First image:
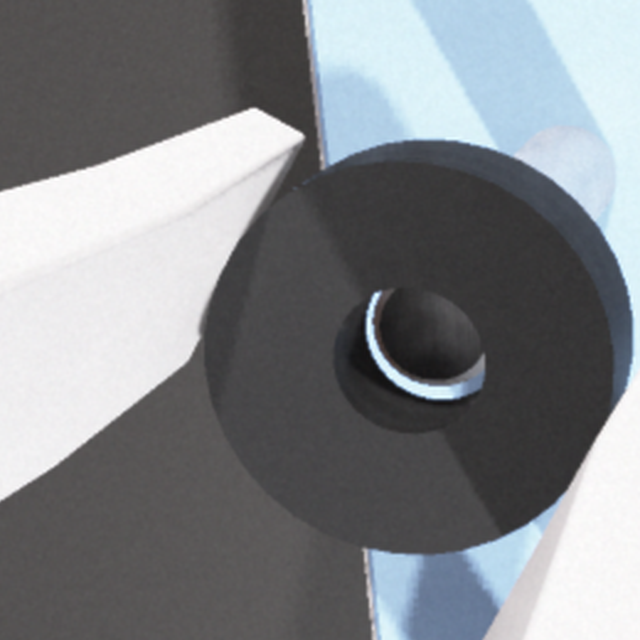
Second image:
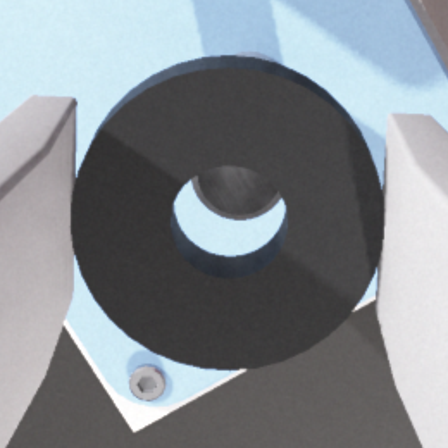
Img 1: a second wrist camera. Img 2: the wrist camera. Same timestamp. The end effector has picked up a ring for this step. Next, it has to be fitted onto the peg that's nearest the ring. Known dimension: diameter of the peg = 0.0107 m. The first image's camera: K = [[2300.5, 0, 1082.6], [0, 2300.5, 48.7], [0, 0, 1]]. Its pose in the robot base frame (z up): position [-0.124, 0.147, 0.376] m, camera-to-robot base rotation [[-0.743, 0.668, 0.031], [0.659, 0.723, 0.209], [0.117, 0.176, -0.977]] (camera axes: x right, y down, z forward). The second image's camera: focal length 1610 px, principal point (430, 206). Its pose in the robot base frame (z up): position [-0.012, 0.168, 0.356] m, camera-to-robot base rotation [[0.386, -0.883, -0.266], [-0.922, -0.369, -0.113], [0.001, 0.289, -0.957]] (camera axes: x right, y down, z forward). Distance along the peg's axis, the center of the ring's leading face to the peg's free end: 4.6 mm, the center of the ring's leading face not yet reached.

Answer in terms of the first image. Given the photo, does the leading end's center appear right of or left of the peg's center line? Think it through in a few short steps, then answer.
Leading end at (439, 329), peg at (434, 328)
Gap along the axis ≈ 4.6 mm
Pushed straight on, it lands at (453, 312)
Its miss has a component of 20.3 px right
Scale that way ≈ 12.21 px/mm
Offset = 20.3 / 12.21 = 1.7 mm
Final answer: right
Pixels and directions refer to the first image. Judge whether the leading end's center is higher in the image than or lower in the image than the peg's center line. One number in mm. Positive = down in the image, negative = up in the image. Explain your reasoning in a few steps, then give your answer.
Leading end at (439, 329), peg at (434, 328)
Gap along the axis ≈ 4.6 mm
Pushed straight on, it lands at (453, 312)
Its miss has a component of 15.8 px up in the image
Scale that way ≈ 11.7 px/mm
Offset = 15.8 / 11.7 = 1.4 mm
Final answer: -1.4
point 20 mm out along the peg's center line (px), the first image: (364, 409)
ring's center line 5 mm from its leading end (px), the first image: (421, 347)
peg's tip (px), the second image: (239, 174)
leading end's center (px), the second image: (230, 202)
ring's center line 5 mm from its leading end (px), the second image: (229, 214)
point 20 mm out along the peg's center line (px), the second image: (234, 221)
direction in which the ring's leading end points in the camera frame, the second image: [-0.11, -0.24, 0.96]
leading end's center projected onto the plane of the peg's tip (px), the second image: (231, 192)
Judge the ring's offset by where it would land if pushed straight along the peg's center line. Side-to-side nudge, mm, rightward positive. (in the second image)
0.9 mm
